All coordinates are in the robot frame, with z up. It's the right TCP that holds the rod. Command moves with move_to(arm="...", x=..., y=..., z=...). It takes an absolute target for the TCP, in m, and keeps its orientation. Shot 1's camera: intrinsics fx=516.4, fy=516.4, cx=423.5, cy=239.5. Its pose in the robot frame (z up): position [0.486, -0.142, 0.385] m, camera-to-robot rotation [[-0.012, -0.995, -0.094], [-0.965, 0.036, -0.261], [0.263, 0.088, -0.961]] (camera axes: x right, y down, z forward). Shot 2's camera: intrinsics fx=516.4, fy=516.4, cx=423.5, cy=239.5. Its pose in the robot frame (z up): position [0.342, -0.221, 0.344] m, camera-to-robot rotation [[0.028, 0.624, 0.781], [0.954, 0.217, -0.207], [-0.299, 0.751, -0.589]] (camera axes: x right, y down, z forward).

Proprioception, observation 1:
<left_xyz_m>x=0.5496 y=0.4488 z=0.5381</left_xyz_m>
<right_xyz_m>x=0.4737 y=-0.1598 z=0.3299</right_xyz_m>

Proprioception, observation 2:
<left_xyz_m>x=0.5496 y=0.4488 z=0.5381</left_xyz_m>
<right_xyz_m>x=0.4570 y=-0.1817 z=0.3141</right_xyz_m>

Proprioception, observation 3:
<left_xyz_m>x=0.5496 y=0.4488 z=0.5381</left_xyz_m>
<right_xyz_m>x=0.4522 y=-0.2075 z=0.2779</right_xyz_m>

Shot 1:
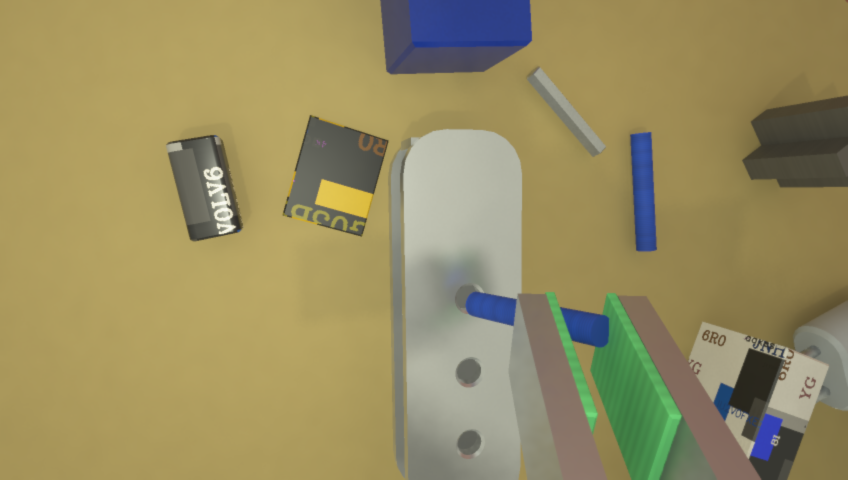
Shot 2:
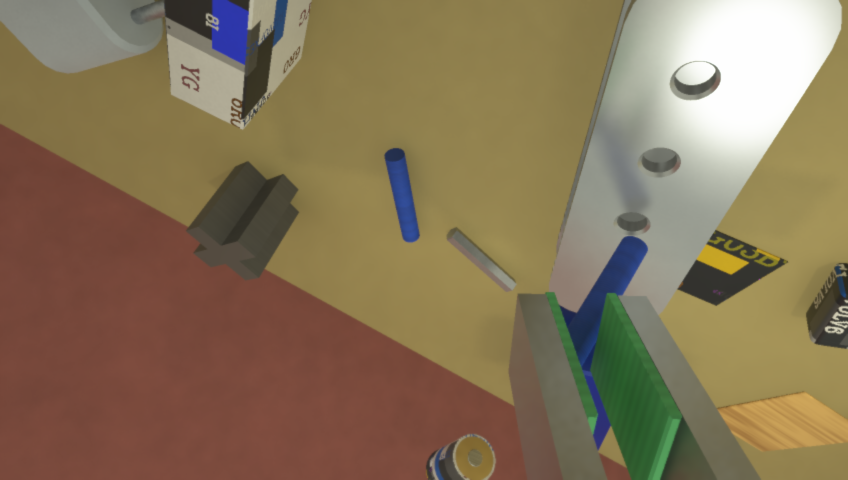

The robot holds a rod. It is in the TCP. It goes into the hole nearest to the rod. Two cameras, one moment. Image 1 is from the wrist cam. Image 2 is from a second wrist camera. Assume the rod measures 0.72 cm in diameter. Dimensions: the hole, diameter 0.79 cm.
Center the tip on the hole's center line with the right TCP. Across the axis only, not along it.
move_to(arm="right", x=0.4522, y=-0.2086, z=0.2779)
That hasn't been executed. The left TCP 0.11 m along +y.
move_to(arm="left", x=0.5496, y=0.5588, z=0.5381)
